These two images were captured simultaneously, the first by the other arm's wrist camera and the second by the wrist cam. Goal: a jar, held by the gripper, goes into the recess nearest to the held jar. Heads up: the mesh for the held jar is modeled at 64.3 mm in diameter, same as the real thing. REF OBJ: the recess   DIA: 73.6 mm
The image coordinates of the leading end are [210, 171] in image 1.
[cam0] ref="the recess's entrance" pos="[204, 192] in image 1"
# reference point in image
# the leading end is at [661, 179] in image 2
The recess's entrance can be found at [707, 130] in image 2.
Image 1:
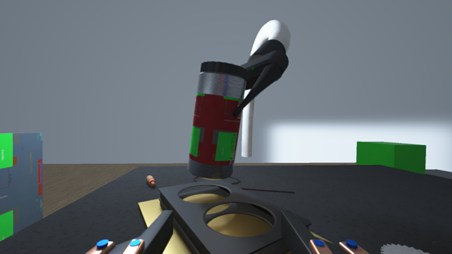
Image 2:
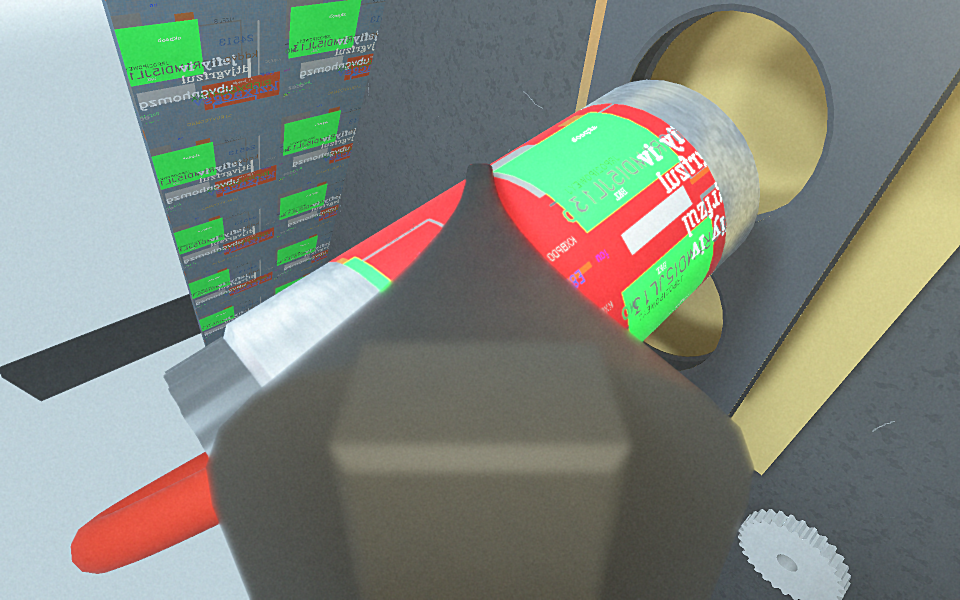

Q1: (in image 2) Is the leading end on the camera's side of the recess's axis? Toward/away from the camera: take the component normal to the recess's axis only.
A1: No
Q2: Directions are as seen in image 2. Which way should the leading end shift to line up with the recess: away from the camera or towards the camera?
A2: Towards
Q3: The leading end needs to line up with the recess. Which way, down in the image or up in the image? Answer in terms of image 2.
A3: Up
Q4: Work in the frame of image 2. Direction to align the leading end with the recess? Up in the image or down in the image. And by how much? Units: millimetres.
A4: Up, 8.0 mm
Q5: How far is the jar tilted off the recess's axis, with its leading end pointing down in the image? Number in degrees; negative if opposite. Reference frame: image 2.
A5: -8
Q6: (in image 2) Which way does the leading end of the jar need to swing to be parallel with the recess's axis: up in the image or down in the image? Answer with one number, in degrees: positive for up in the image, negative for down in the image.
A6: -8
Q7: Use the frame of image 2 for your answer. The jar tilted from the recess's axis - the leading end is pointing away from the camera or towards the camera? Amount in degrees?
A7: Towards, 5°
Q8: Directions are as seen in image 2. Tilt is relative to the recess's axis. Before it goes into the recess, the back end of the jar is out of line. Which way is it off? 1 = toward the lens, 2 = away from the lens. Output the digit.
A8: 2
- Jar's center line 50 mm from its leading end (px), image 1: [214, 137]
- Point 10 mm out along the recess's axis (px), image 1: [205, 185]
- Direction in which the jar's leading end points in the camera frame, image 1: [-0.14, 0.98, 0.13]
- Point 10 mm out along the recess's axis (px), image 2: [692, 137]
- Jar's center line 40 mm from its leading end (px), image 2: [582, 240]
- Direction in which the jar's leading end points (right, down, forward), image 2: [0.73, -0.55, 0.42]
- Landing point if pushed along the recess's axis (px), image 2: [712, 153]
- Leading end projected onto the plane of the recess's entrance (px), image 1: [210, 192]
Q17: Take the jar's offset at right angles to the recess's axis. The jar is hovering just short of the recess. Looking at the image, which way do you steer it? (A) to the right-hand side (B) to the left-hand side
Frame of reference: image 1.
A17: B
